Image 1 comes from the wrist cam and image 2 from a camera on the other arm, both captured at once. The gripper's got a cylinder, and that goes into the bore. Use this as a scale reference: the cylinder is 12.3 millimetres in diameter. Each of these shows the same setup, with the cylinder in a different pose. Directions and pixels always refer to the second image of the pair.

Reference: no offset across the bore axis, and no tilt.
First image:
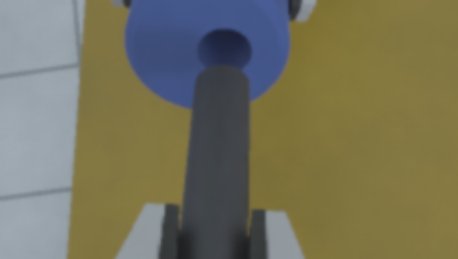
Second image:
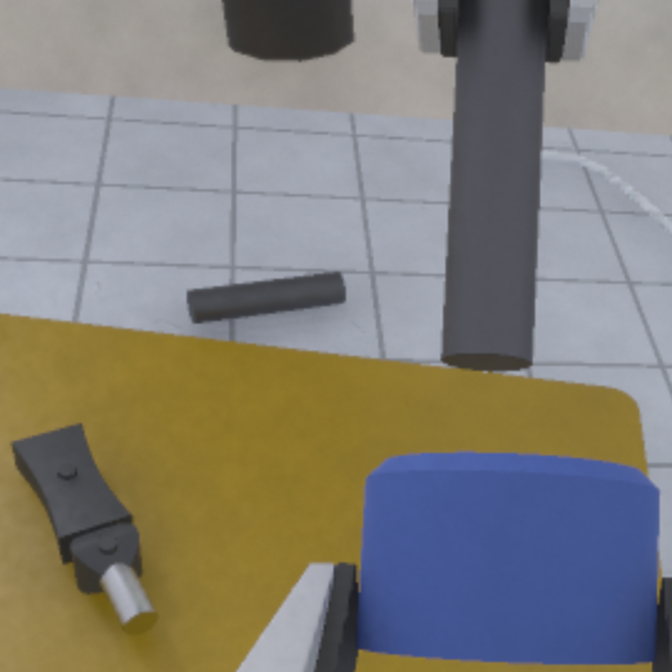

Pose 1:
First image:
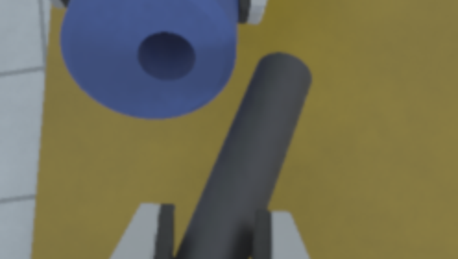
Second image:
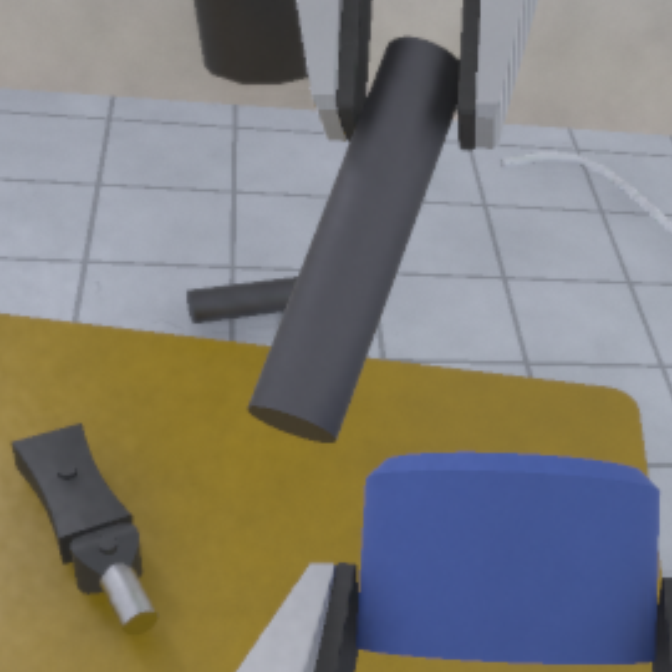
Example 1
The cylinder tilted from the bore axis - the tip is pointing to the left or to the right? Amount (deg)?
left, 16°
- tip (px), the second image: x=291, y=425
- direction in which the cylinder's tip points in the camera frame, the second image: [-0.30, 0.93, -0.23]

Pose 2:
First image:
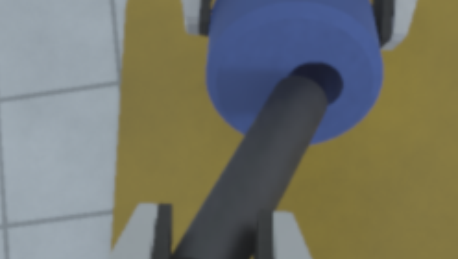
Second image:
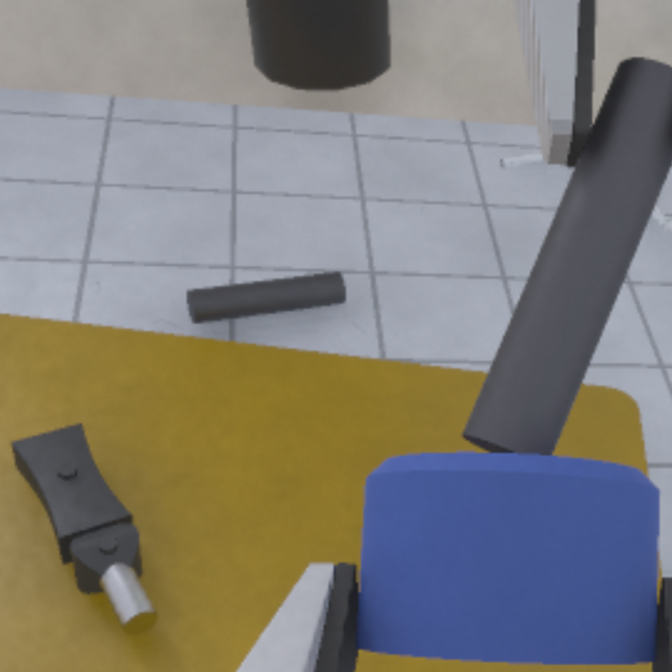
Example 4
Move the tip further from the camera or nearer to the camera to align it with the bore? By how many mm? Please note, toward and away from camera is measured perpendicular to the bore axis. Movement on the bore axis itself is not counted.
nearer, 2.4 mm
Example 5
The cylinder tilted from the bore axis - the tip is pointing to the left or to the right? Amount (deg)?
left, 20°
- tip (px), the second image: x=503, y=453
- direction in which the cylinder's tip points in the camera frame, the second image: [-0.38, 0.92, -0.11]

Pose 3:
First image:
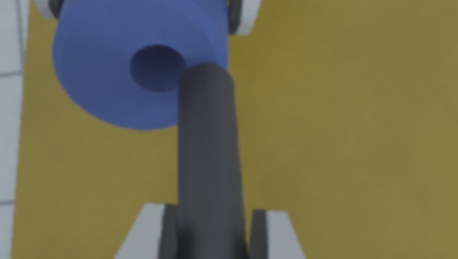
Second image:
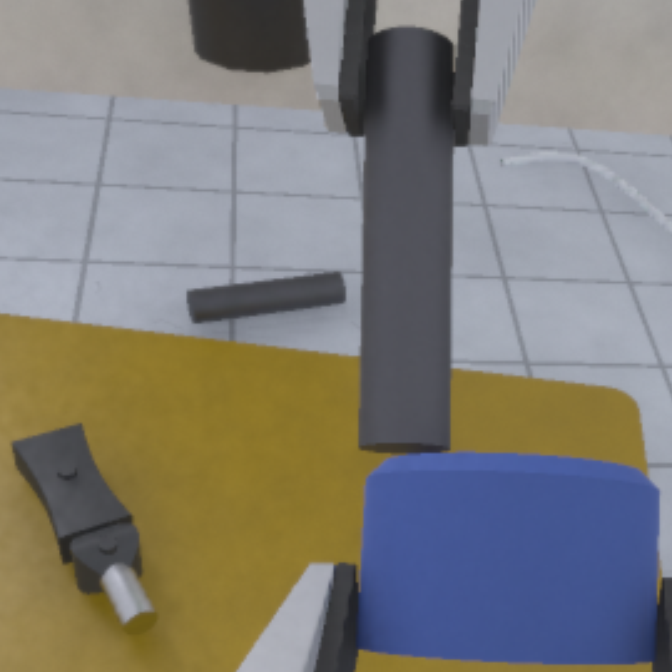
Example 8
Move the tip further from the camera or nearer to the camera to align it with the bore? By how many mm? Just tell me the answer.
nearer, 2.7 mm
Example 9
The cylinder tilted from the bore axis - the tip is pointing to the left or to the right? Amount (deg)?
right, 2°
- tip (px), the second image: x=404, y=448
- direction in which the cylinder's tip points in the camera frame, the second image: [-0.01, 0.99, -0.11]

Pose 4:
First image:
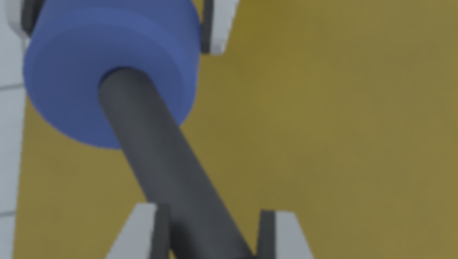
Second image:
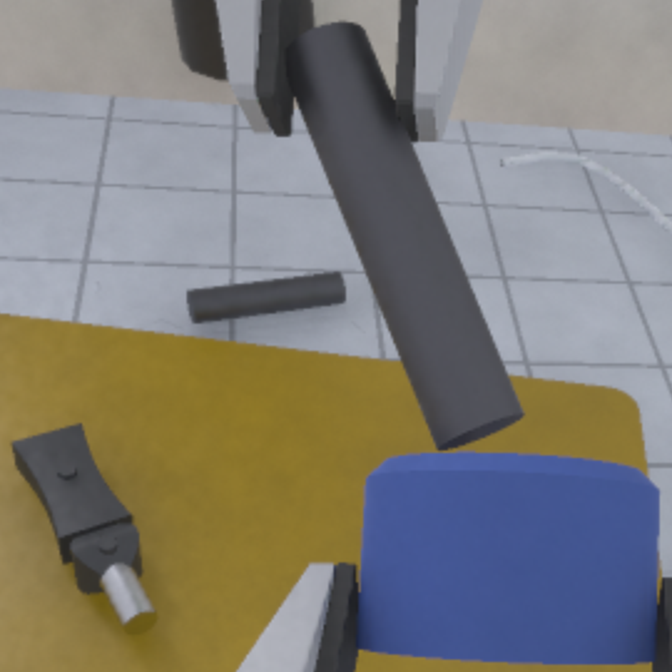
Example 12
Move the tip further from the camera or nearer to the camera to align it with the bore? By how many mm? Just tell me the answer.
further, 2.6 mm
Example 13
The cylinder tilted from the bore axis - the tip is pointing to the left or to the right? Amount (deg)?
right, 25°
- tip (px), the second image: x=481, y=432
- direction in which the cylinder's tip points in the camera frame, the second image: [0.38, 0.92, -0.10]

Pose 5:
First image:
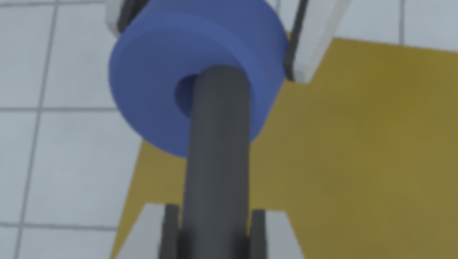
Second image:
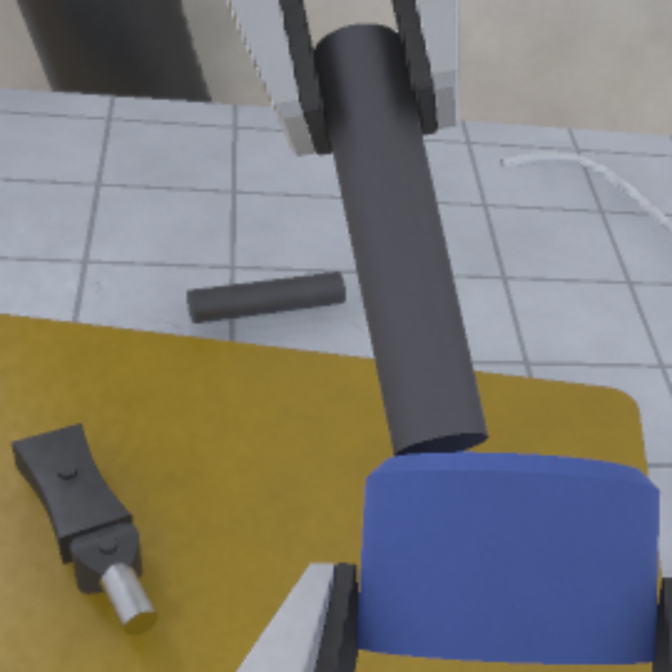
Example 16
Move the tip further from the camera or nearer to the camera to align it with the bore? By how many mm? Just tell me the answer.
further, 5.2 mm
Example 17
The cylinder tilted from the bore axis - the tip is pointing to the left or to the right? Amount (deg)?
right, 15°
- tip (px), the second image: x=441, y=446
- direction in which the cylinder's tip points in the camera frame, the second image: [0.21, 0.96, -0.17]
